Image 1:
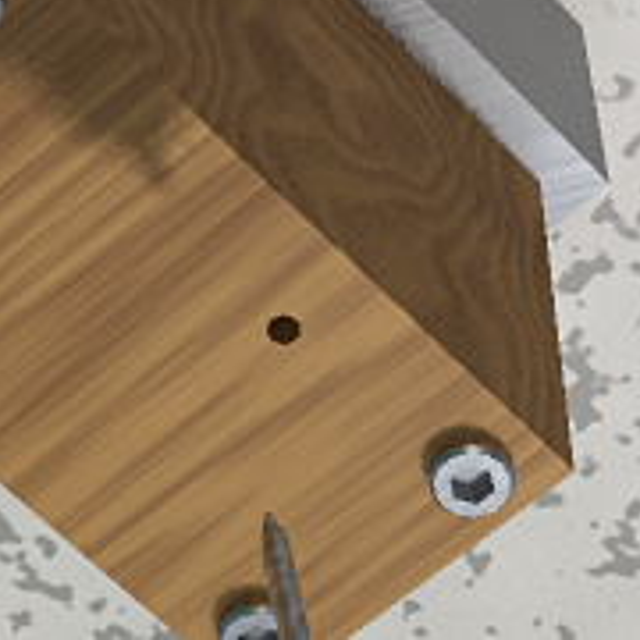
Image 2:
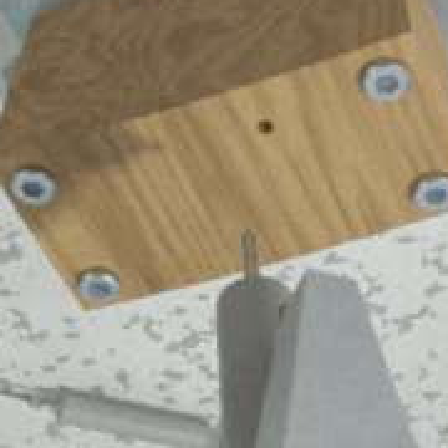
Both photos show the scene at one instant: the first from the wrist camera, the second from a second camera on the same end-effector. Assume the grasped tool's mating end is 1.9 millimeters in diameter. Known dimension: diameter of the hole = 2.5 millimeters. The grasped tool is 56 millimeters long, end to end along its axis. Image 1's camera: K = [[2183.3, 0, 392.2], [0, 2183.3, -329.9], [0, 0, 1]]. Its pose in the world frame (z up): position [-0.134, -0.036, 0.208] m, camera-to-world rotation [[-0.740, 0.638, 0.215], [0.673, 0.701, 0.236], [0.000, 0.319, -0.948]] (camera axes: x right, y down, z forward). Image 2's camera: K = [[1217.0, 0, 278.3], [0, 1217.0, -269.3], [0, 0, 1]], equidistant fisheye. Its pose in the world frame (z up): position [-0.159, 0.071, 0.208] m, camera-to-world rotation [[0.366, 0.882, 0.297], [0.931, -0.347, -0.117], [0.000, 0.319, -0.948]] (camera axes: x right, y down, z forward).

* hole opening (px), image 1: (283, 329)
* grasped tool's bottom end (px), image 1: (267, 513)
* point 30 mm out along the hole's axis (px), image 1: (260, 630)
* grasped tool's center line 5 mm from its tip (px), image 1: (279, 567)
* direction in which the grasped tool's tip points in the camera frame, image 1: [-0.20, -0.31, 0.93]
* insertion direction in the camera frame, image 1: [0.00, -0.32, 0.95]
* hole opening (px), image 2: (265, 127)
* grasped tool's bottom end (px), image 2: (248, 228)
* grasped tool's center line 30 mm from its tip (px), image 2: (262, 375)
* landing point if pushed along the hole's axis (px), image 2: (251, 123)
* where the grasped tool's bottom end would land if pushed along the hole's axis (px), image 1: (283, 305)
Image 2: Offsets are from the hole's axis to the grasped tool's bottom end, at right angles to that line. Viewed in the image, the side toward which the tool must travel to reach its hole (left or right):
Right
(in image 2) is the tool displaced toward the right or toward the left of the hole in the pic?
toward the left
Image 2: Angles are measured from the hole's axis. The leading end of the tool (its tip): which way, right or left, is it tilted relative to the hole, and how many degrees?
Left, 3.8°
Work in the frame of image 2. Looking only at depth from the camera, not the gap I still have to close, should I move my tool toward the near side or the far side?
Toward the far side.
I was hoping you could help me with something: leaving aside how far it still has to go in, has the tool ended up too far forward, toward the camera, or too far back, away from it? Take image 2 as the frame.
forward
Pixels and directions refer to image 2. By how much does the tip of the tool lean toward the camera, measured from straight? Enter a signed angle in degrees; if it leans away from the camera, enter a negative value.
-10.9°
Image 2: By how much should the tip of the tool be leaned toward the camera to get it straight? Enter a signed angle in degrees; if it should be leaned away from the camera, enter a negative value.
10.9°
